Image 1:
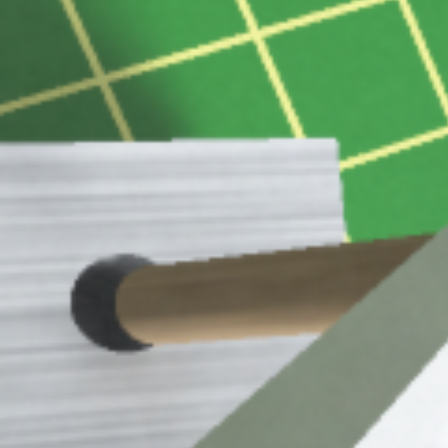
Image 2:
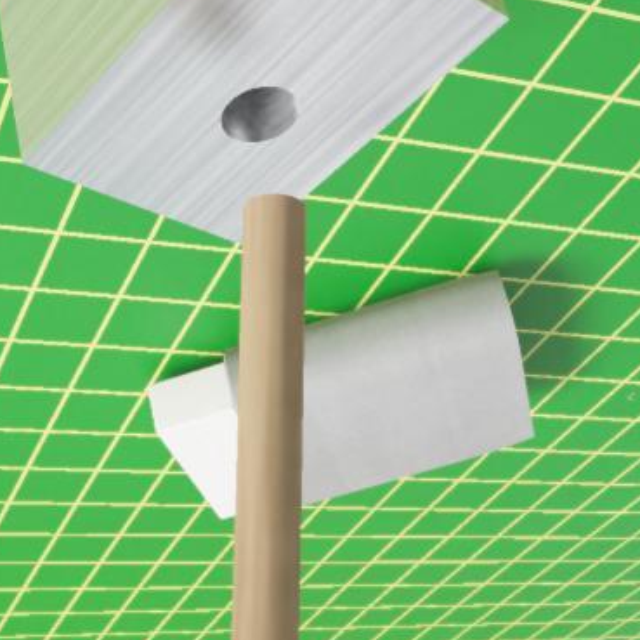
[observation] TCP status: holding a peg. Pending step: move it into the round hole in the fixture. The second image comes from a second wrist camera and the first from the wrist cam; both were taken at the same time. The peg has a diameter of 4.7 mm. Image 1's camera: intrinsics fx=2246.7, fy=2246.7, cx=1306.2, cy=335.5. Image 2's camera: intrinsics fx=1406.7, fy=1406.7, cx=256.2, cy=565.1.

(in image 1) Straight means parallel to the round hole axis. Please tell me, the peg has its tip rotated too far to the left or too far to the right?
Too far to the left.
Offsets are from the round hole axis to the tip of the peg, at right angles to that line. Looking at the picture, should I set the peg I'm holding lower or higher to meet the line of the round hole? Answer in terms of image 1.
higher
